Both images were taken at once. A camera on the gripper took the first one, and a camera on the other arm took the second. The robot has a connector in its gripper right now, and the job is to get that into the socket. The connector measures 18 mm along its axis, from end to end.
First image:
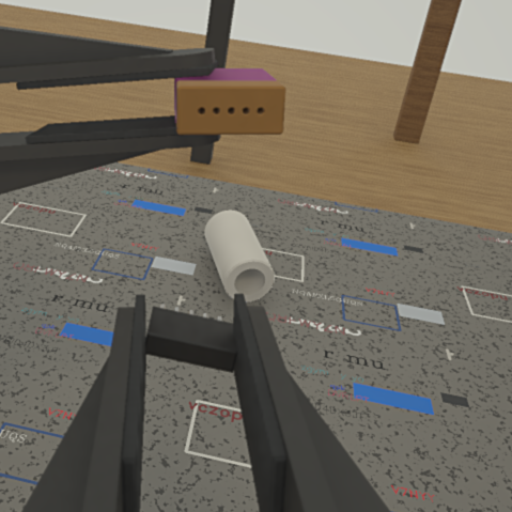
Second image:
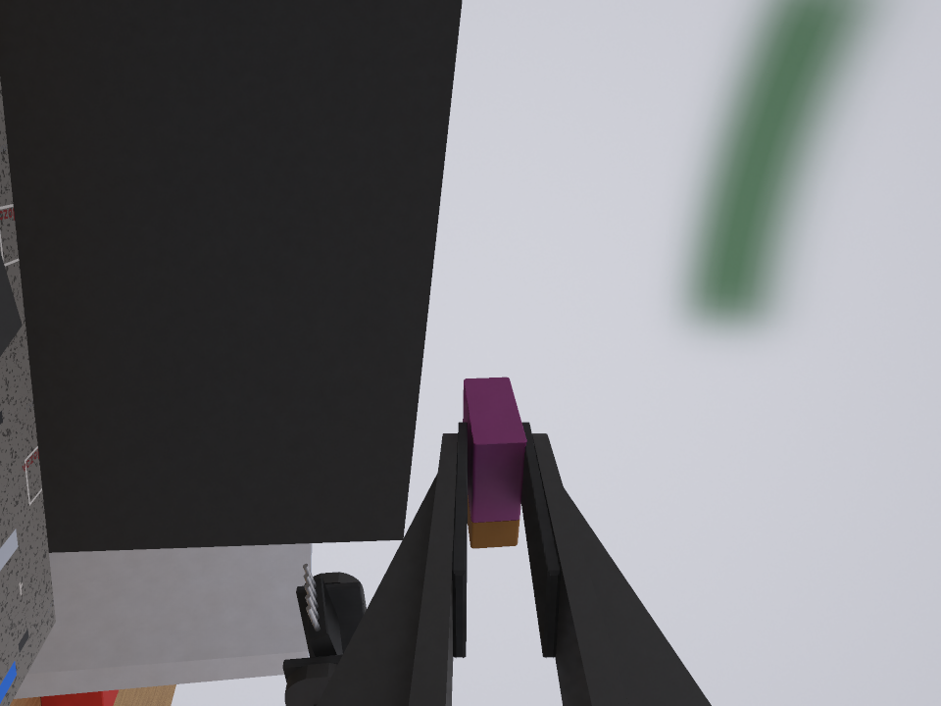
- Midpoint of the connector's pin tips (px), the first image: [191, 312]
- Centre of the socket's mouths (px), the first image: [231, 111]
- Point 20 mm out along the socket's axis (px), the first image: [246, 137]
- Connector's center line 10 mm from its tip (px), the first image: [190, 333]
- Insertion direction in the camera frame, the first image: [-0.03, -0.32, 0.95]
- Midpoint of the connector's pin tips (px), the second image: [306, 585]
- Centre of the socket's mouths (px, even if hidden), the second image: [488, 509]
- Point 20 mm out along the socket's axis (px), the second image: [484, 579]
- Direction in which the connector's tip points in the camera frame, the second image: [-0.16, -0.87, -0.47]
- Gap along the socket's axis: 0.009 m
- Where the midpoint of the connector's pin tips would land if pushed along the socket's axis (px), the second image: [300, 551]
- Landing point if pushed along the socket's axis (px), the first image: [188, 289]

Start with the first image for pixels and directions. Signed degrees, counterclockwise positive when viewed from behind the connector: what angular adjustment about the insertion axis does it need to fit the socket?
+12

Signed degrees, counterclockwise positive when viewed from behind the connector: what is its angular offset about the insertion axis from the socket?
-12

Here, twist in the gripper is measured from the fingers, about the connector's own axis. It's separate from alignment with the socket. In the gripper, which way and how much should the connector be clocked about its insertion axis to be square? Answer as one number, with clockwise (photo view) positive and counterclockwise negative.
-12°

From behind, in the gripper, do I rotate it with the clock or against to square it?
against

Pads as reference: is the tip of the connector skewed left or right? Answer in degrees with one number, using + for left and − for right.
-3

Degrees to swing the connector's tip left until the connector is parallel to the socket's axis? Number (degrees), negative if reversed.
1

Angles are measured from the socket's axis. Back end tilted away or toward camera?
toward

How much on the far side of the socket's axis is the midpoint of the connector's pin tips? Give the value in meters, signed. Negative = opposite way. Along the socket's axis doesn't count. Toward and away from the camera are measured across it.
0.031

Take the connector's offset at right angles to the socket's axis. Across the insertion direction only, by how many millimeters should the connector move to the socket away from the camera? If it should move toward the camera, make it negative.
-31 mm

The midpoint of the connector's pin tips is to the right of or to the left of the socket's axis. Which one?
Left

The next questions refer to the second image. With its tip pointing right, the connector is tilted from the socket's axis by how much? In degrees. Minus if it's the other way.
-10
